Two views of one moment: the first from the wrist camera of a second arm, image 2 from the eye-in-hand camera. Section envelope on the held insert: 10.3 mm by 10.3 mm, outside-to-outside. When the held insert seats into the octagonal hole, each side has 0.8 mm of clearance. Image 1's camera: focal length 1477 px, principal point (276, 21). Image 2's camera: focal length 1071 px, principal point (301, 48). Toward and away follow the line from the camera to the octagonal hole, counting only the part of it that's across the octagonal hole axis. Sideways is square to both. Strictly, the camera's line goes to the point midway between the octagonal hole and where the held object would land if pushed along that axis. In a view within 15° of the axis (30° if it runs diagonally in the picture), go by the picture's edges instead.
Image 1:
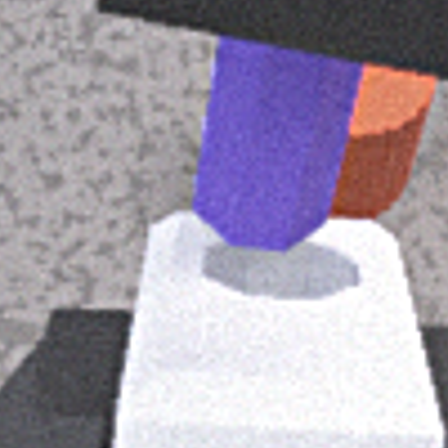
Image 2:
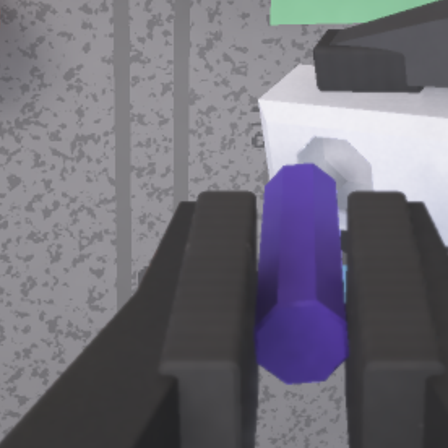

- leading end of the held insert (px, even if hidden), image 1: (259, 202)
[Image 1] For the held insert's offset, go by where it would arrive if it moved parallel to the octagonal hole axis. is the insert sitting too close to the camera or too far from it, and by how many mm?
too far from the camera, 4 mm
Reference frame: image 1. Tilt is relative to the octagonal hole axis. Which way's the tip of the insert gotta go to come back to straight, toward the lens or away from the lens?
Toward
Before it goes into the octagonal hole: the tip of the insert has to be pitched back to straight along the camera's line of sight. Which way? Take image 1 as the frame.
Toward the lens
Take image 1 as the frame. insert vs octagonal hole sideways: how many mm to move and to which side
2 mm, right
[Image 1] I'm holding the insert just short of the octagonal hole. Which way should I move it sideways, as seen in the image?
Right.
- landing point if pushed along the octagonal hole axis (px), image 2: (312, 183)
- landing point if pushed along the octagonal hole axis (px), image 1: (256, 245)
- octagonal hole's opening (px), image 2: (333, 175)
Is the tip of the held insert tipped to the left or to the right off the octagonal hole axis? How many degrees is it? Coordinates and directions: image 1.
6° left
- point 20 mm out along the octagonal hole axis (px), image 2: (269, 247)
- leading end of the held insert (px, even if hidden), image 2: (301, 195)
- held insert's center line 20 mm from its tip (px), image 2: (301, 260)
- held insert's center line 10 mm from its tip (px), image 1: (277, 110)
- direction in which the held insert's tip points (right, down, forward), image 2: [0.00, -0.28, 0.96]
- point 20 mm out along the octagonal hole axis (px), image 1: (298, 9)
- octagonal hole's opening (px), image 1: (281, 265)
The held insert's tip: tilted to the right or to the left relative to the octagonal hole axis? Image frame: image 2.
left
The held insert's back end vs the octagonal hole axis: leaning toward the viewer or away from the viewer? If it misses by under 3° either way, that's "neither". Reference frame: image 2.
toward
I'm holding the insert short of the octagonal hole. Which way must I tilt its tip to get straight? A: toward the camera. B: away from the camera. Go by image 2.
A
